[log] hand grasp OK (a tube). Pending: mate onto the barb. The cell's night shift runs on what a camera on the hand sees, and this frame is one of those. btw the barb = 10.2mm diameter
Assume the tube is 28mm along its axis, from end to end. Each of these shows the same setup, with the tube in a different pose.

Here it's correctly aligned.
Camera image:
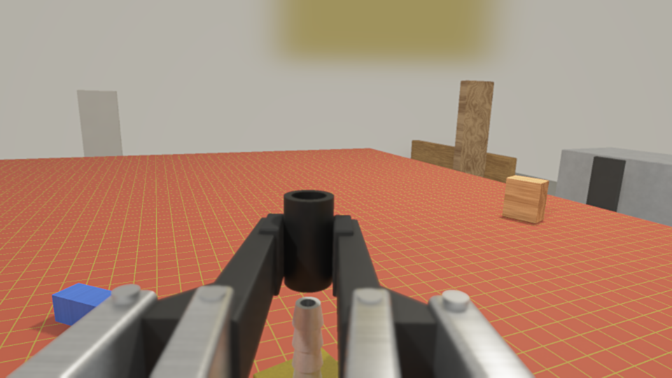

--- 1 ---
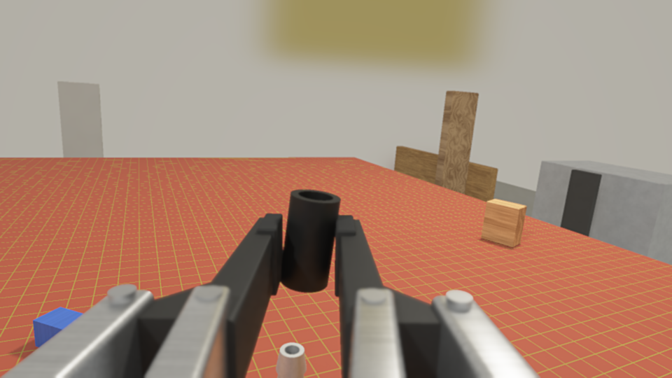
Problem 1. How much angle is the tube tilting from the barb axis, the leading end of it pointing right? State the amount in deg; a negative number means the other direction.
-4
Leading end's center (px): x=303, y=281

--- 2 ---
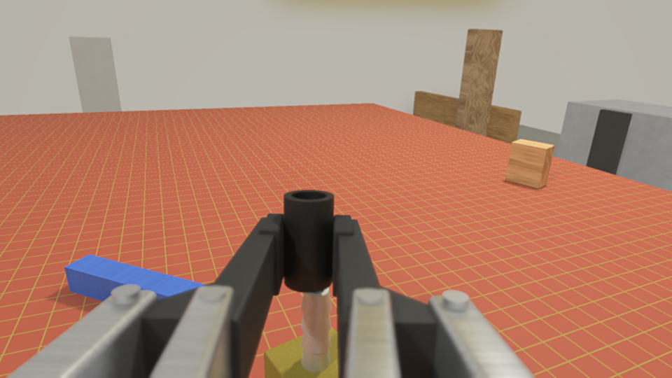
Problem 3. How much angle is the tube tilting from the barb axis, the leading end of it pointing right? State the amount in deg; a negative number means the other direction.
0
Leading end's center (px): x=308, y=282

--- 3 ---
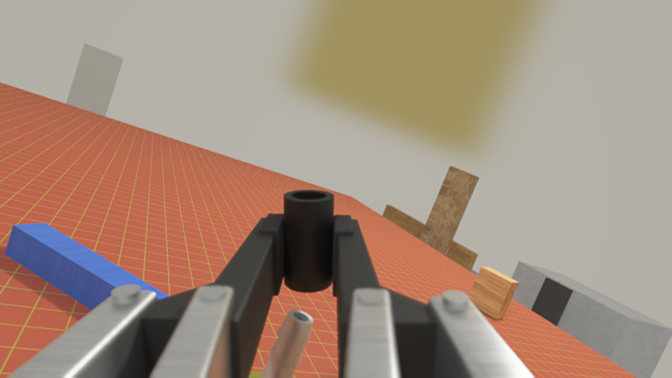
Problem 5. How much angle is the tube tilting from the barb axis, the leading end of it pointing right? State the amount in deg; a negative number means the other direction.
19
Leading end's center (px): x=308, y=282

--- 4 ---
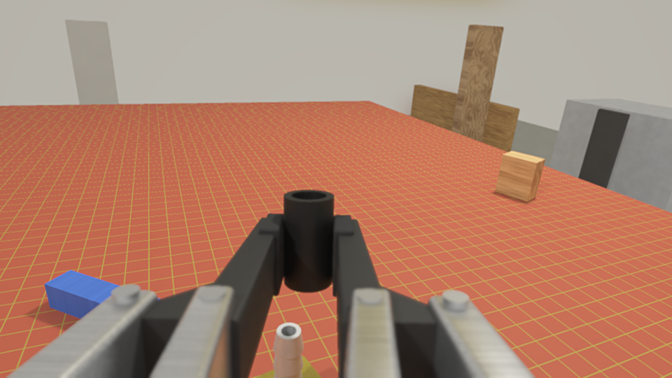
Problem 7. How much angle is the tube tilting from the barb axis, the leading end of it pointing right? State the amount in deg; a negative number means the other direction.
1
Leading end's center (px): x=308, y=282
